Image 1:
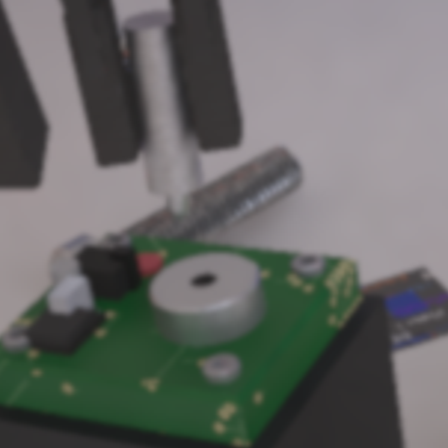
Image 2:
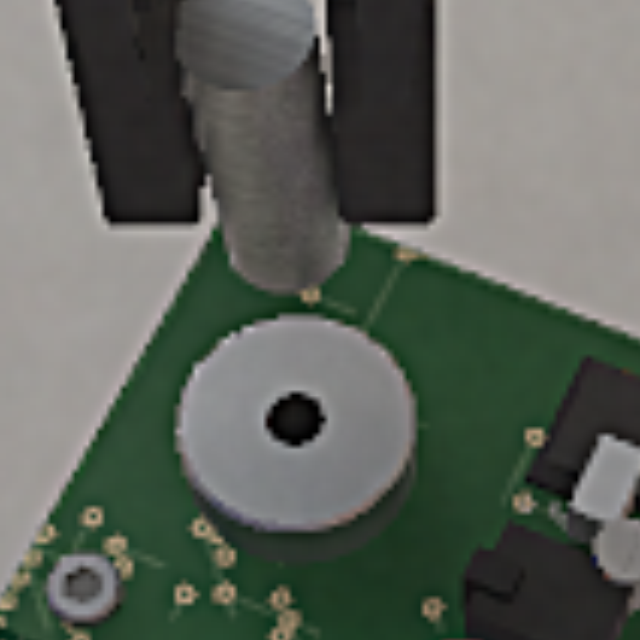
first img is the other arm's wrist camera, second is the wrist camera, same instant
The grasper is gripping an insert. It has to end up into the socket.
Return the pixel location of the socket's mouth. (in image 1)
x=203, y=280
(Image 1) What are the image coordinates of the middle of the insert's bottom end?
x=181, y=216
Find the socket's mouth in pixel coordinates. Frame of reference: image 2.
x=295, y=419
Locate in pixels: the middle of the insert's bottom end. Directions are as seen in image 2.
x=295, y=273
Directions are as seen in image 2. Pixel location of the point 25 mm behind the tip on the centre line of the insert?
x=251, y=67
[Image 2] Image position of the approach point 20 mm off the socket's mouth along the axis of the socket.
x=272, y=279
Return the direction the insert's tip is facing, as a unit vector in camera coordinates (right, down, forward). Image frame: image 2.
[0.04, 0.42, 0.91]
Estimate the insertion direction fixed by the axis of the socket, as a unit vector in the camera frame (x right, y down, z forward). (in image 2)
[0.01, 0.45, 0.89]
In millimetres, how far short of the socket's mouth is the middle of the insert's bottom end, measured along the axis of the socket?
13 mm
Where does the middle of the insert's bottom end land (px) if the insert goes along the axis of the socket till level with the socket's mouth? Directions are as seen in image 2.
x=308, y=363
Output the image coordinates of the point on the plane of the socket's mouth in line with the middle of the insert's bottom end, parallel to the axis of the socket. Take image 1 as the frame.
x=196, y=295
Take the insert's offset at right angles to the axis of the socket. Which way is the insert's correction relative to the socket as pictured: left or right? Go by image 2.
Left
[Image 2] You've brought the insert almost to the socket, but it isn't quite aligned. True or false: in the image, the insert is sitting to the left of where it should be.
False
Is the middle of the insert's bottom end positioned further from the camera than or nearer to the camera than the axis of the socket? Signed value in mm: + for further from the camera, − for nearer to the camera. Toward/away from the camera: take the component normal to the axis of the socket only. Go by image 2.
4
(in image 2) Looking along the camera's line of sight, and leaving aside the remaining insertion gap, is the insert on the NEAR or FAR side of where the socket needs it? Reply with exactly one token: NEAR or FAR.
FAR
